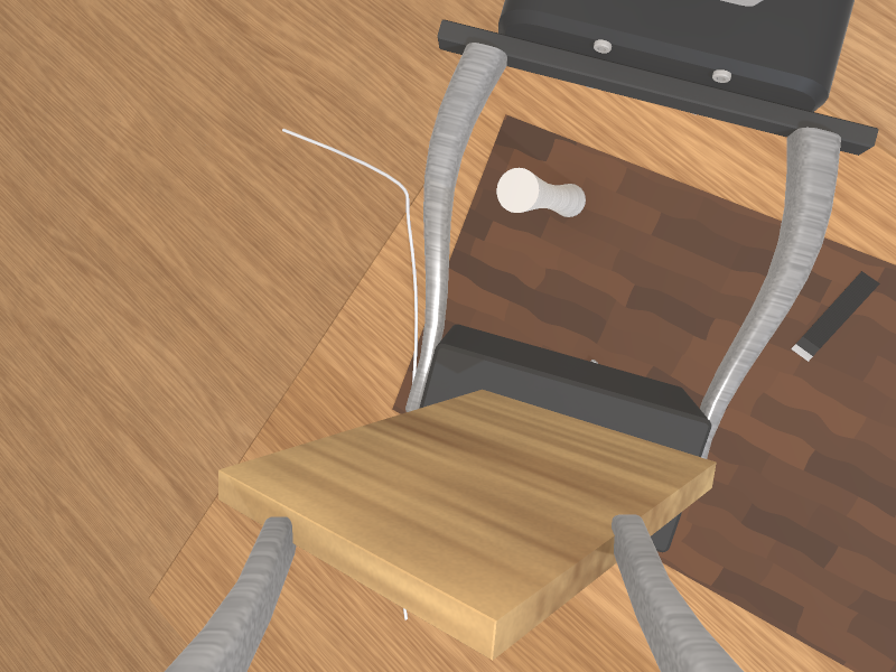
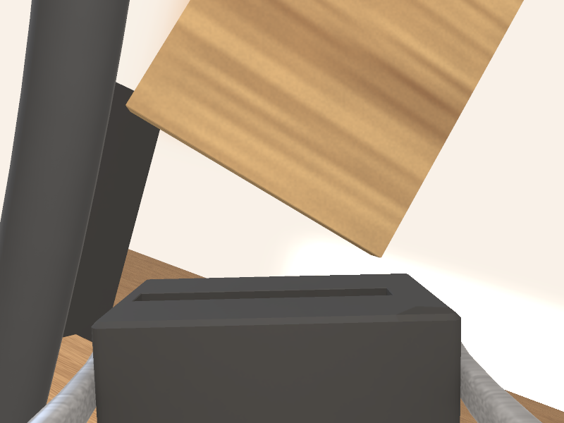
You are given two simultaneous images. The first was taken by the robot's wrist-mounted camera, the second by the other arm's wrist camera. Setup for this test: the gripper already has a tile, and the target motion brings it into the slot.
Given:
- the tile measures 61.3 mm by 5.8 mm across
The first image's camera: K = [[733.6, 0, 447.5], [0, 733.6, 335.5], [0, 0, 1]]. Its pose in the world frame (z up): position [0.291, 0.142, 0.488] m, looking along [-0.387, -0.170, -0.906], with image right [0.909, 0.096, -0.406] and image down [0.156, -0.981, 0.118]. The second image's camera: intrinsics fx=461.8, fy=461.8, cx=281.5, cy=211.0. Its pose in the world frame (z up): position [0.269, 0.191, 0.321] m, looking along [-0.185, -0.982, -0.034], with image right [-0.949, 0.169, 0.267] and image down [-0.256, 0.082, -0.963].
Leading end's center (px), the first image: x=585, y=433
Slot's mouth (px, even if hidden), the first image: x=564, y=452
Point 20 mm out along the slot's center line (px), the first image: x=567, y=478
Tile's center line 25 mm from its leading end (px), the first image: x=526, y=460
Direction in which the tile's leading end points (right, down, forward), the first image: [0.64, -0.13, 0.76]
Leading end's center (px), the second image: x=258, y=186
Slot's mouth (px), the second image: x=263, y=294
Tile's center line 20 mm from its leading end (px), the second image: x=304, y=106
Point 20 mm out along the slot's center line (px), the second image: x=261, y=213
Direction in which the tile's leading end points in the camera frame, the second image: [-0.50, 0.86, -0.07]
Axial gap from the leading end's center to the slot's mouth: 27.1 mm
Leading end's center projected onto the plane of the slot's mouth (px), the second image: x=261, y=311
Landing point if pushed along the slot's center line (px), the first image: x=579, y=404
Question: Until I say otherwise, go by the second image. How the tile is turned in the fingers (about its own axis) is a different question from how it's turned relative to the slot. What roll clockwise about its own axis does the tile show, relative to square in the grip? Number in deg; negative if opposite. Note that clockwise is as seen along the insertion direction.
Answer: 6.6
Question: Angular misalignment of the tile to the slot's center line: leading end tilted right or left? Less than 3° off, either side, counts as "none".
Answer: Left
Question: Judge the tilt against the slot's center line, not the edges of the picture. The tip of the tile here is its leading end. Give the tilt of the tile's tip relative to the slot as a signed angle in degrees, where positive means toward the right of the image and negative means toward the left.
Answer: -31.6°
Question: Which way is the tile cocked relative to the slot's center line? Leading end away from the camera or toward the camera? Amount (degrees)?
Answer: 8.2° toward
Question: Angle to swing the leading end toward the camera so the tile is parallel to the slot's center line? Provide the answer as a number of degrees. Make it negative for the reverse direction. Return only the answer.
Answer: -8.2
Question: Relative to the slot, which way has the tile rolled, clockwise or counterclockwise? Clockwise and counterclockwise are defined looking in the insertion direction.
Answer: Counterclockwise
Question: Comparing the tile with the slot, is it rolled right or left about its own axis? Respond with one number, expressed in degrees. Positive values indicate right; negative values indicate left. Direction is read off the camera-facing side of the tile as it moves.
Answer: 9.0
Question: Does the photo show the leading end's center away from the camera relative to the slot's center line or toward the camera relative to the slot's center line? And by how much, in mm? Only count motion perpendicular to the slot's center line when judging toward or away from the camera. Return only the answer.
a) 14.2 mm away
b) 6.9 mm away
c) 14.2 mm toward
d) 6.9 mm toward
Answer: c
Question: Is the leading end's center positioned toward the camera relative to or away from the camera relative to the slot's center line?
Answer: Toward
